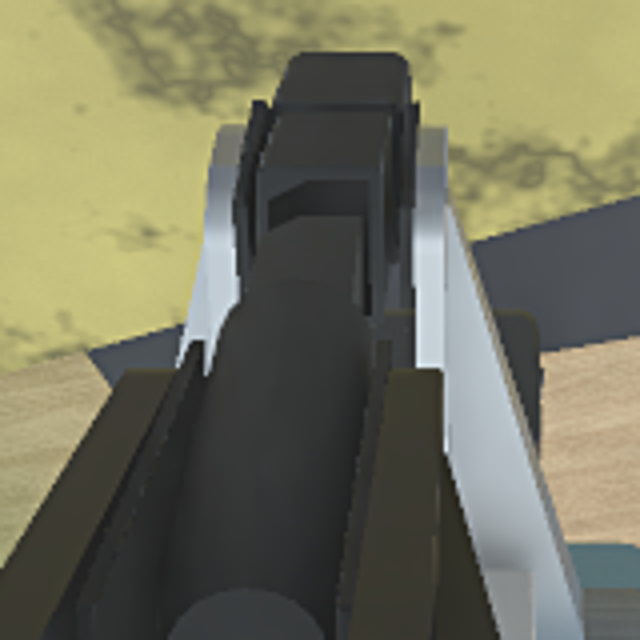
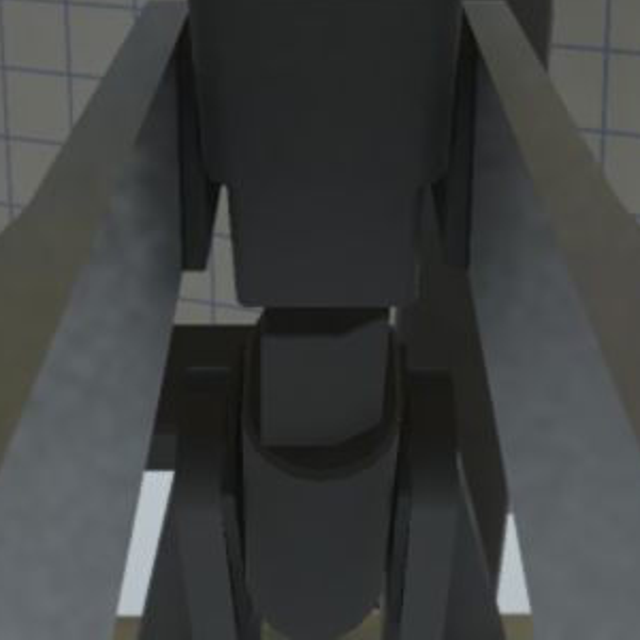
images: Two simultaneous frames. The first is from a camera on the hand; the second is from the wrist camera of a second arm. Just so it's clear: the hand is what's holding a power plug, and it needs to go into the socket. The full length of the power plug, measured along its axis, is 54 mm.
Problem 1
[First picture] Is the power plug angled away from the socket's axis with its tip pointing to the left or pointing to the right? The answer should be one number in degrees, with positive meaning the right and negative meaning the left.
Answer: -2.9
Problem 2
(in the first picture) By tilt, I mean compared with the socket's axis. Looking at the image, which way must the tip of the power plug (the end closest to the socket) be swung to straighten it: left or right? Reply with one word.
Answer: right
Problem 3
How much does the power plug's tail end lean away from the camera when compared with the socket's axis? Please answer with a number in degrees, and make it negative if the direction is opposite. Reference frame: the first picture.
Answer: 4.7
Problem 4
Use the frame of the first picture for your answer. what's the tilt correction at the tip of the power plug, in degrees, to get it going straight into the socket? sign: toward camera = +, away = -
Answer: -4.7°
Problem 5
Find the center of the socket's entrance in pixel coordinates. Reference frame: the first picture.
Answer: (319,247)
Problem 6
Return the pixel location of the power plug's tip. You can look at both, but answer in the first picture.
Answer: (311,279)
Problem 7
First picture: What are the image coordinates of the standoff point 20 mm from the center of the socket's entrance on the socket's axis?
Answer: (297,336)
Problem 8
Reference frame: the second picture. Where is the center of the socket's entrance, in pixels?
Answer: (327,211)
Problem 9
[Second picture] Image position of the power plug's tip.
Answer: (327,263)
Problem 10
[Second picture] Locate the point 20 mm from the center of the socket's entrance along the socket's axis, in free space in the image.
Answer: (327,334)
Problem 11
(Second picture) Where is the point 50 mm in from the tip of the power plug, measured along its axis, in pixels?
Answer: (315,549)
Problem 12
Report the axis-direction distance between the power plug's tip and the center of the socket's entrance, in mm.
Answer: 7.9 mm
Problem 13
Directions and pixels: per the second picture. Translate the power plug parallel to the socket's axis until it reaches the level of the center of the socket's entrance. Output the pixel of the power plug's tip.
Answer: (327,210)
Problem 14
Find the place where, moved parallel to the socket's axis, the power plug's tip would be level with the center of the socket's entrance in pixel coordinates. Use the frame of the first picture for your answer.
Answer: (319,247)
